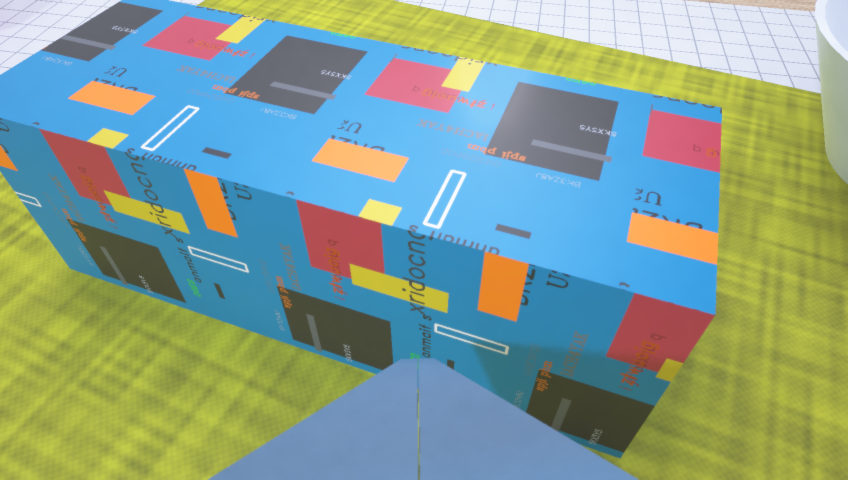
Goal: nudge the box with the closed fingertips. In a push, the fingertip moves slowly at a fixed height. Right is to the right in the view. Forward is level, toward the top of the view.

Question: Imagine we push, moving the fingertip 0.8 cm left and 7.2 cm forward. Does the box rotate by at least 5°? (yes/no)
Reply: yes

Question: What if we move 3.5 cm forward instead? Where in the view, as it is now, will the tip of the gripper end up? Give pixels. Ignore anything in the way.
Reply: (419, 272)
